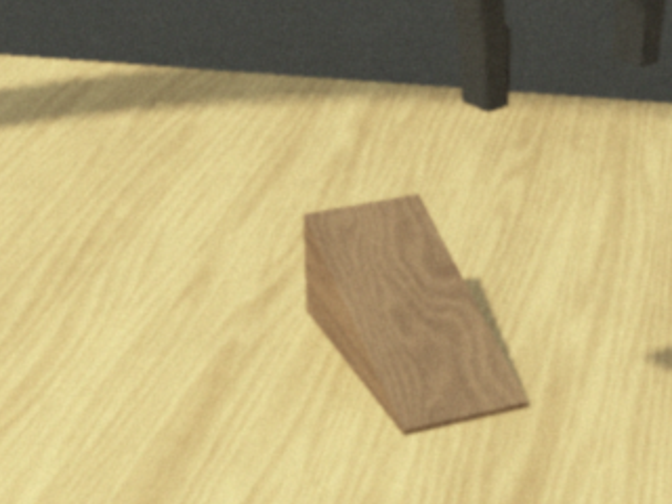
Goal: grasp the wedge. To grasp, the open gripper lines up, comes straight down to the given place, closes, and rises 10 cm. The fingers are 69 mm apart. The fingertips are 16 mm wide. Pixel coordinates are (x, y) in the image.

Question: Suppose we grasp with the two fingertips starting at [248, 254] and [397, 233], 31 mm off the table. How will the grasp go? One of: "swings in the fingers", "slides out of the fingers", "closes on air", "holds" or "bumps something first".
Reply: bumps something first
